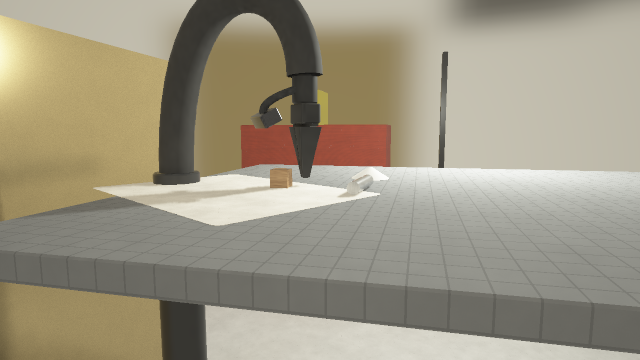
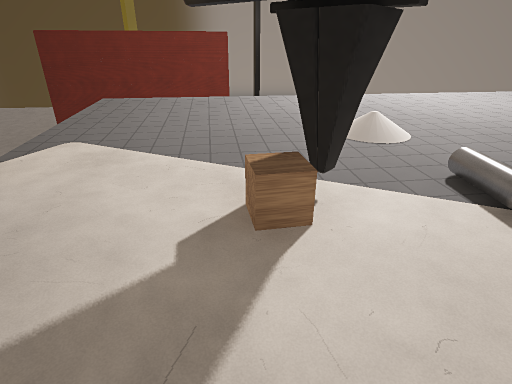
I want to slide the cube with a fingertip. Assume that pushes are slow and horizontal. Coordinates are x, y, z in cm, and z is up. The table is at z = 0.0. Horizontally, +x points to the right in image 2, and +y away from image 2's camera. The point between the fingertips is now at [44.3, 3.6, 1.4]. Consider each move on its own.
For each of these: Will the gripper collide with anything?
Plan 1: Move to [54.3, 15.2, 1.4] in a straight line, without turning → No.
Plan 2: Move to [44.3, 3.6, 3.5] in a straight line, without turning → No.
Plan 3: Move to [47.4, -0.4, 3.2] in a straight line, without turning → No.
